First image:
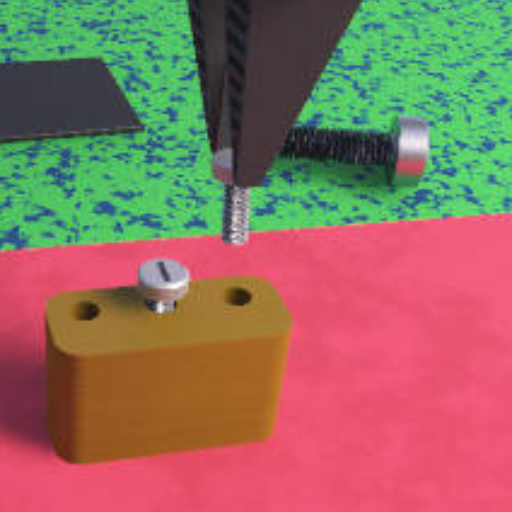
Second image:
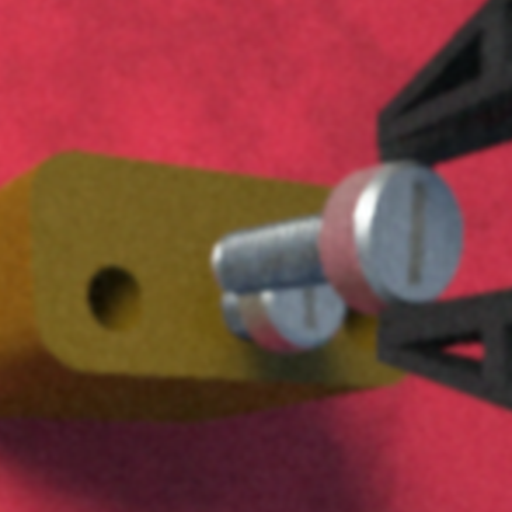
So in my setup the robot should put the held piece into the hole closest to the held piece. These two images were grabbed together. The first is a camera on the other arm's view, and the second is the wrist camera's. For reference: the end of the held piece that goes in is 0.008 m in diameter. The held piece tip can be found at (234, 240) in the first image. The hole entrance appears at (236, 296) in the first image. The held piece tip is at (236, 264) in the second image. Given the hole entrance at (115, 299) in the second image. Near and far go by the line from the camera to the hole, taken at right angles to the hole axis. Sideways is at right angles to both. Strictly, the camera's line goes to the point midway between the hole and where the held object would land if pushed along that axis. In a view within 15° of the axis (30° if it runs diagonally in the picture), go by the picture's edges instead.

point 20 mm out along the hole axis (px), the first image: (243, 240)
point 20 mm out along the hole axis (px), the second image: (218, 260)
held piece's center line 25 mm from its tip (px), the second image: (413, 234)
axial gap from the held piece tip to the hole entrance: 20 mm
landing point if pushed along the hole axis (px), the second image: (132, 302)
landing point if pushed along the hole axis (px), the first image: (227, 296)
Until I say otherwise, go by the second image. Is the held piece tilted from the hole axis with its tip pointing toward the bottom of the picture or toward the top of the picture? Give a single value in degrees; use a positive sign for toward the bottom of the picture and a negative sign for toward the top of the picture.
-8
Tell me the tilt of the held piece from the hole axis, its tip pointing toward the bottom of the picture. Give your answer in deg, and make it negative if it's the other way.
-8
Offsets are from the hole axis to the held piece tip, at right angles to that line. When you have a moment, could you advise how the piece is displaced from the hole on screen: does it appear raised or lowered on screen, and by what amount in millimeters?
Lowered, 1 mm
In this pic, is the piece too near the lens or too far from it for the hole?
Too far
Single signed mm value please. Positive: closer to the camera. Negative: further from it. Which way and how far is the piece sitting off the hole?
-2
